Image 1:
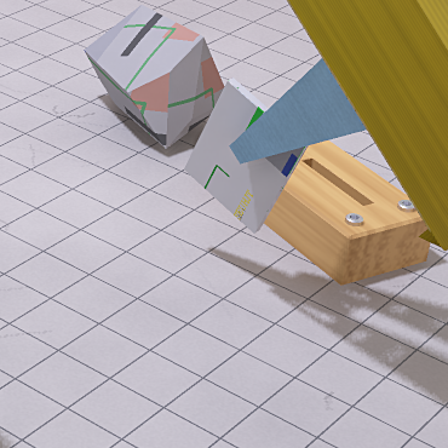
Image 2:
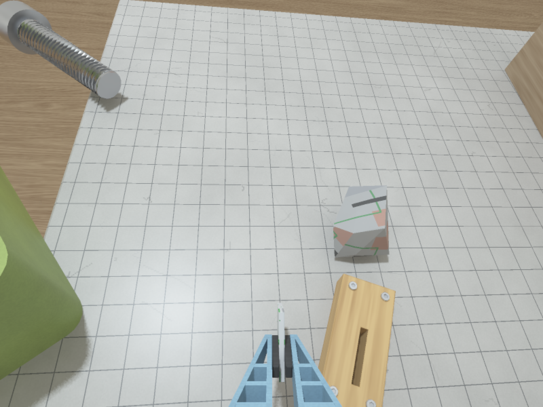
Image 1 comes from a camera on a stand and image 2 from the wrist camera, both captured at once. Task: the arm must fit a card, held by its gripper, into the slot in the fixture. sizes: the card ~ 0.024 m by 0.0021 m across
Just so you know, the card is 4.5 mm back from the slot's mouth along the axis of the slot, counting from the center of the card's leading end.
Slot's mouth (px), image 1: [337, 180]
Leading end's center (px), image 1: [221, 200]
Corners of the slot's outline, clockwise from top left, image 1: [301, 160], [312, 157], [374, 202], [363, 205]
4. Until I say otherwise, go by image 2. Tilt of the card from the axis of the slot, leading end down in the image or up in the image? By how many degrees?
Up, 21°
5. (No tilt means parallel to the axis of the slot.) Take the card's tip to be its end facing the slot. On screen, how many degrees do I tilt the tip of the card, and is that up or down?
21°, down
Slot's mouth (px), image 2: [360, 355]
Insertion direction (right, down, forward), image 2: [-0.11, 0.51, 0.85]
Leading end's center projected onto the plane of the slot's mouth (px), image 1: [218, 215]
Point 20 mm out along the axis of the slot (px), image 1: [350, 111]
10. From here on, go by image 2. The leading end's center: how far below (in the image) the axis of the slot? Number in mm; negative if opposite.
-9.5
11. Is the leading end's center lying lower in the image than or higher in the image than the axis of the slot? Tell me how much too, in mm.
Higher, 9.5 mm
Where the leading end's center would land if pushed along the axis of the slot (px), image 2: [278, 332]
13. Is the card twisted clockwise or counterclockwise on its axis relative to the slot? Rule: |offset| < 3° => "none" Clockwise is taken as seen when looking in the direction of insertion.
Counterclockwise
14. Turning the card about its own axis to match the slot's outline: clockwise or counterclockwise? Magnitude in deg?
Clockwise, 19°
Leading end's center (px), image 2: [279, 330]
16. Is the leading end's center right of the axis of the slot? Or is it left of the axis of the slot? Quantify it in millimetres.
Left, 37.9 mm
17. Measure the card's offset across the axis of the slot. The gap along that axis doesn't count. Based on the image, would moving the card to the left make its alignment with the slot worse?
Yes
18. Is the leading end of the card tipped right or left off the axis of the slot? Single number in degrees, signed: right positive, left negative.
6
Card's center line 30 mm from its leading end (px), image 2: [281, 345]
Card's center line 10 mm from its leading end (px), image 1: [235, 173]
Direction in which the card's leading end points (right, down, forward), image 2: [0.00, 0.17, 0.99]
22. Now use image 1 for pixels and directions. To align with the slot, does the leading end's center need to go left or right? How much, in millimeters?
Right, 27.8 mm
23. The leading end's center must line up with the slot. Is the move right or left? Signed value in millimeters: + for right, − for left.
27.8
